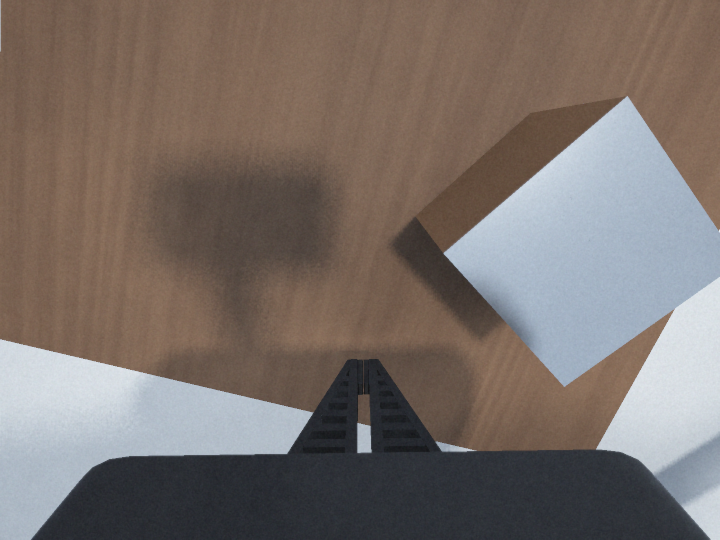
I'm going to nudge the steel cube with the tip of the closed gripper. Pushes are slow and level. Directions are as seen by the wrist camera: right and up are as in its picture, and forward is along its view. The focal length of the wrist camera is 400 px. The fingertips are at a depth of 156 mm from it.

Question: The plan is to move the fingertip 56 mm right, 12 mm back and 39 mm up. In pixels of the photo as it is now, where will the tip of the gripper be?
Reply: (520, 264)

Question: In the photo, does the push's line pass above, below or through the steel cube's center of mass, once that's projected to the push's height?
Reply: Below it

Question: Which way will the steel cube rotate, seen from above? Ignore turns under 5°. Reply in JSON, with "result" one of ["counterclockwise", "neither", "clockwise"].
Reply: {"result": "counterclockwise"}
